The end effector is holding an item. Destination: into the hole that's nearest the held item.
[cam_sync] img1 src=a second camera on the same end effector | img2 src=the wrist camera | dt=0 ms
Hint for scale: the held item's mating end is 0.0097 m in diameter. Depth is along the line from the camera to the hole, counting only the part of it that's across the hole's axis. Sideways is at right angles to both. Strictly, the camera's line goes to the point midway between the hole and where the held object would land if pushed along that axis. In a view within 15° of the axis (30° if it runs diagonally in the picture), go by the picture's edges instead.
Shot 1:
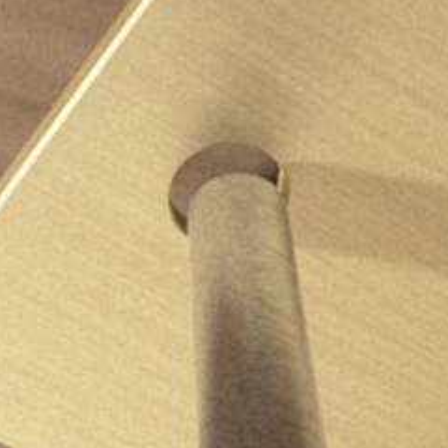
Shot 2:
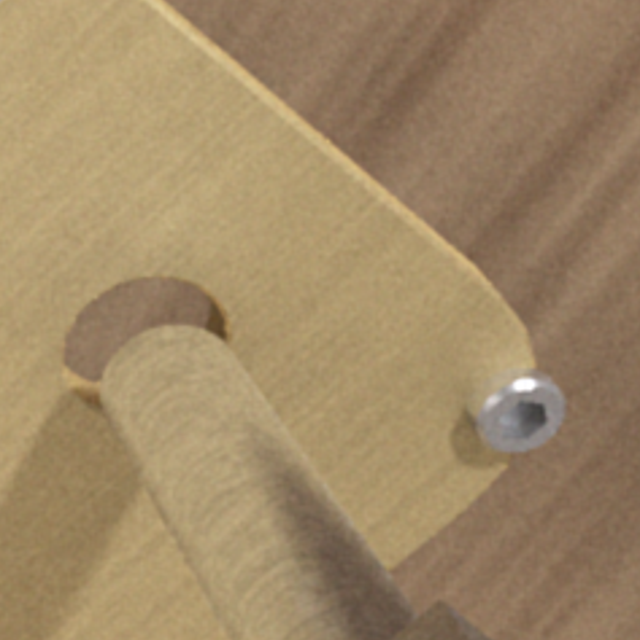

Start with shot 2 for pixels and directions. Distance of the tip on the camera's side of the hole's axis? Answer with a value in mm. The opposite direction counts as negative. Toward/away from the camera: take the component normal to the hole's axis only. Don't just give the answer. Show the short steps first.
Shot 2: tip at x=169, y=386, hole at x=146, y=349
Shot 1: tip at x=237, y=216, hole at x=229, y=196
Let g be the gap along the axis, d the offset away from shot 2's camera, and s the offset to the right in shot 2
s ≈ 0.2 mm
In shot 2 it looks 3.0 mm out along the axis: 0.61 g + 0.79 d = 3.0
In shot 1 it looks 0.2 mm across the axis (right is positive): 0.95 d - 0.32 s = 0.2
Solving: g = 4.6 mm, d = 0.3 mm
So: -0.3

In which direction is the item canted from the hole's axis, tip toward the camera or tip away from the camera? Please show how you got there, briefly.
If it were straight, the item would be seen about 39° from end-on
It's seen about 33° from end-on
Its rear end leans 39 - 33 = 6° toward the camera, so its tip points away from the camera
So: Away
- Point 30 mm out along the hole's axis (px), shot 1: x=287, y=381
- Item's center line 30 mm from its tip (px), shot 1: x=260, y=429
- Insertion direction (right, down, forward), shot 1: [-0.12, -0.39, 0.91]
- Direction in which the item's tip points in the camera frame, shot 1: [-0.01, -0.43, 0.90]
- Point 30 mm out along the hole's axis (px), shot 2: x=302, y=630
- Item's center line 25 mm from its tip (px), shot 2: x=297, y=591
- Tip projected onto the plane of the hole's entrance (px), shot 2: x=149, y=350
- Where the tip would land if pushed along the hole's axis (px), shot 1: x=230, y=193

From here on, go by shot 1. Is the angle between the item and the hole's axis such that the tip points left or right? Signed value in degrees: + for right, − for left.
6

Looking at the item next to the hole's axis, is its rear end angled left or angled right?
Left
